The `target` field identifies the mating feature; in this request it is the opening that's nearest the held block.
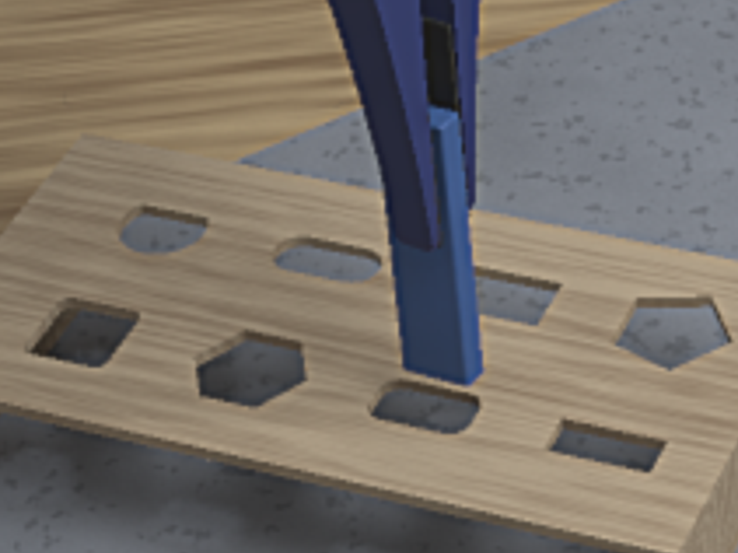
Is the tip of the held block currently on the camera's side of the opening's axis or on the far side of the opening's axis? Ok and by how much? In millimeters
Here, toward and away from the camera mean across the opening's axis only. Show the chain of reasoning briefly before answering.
Leading end at [443, 372], opening at [424, 406]
Gap along the axis ≈ 8.9 mm
Pushed straight in, it lands at [447, 409]
Its miss has a component of 5.8 px towards the camera
Scale that way ≈ 3.55 px/mm
Offset = 5.8 / 3.55 = 1.6 mm
Answer: Camera's side, 1.6 mm

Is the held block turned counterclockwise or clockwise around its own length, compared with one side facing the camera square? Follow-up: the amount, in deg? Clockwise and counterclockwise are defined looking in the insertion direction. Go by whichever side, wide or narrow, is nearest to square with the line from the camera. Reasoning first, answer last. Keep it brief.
Across its leading end, its midline runs from [410, 363] to [477, 381]
Square to the camera, that would run from [404, 376] to [483, 367]
So it's rolled about 35° clockwise
Answer: Clockwise, 35 degrees

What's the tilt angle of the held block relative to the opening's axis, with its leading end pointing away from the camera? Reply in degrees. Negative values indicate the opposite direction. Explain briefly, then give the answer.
If it were straight, the held block would be seen about 50° from end-on
It's seen about 57° from end-on
Its back end leans 57 - 50 = 7° away from the camera, so its leading end points towards the camera
Answer: -7

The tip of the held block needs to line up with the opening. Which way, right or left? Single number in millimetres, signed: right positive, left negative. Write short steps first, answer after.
Leading end at [443, 372], opening at [424, 406]
Gap along the axis ≈ 8.9 mm
Pushed straight in, it lands at [447, 409]
Its miss has a component of 22.6 px right
Scale that way ≈ 5.48 px/mm
Offset = 22.6 / 5.48 = 4.1 mm
Answer: -4.1

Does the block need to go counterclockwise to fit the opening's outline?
Yes

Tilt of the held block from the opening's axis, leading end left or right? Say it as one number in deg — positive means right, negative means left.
0
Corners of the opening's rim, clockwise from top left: [387, 375], [487, 397], [462, 437], [361, 415]
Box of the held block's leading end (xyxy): [401, 354, 486, 389]
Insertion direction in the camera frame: [0.08, 0.75, 0.66]
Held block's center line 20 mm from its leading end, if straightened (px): [434, 285]
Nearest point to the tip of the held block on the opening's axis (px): [420, 368]
